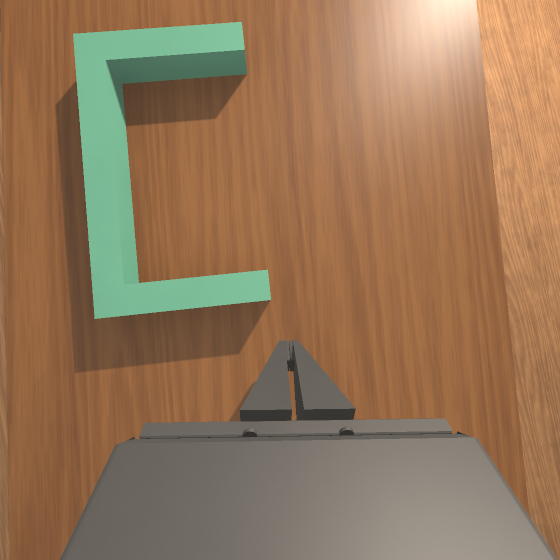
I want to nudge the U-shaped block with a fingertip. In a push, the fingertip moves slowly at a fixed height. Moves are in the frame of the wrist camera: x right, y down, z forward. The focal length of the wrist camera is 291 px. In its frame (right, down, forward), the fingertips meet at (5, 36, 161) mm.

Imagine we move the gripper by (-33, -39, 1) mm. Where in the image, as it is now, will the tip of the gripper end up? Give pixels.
(229, 274)

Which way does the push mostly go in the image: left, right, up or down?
up

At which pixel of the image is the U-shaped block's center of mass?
(149, 174)

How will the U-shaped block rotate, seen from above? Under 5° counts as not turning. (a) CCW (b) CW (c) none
c
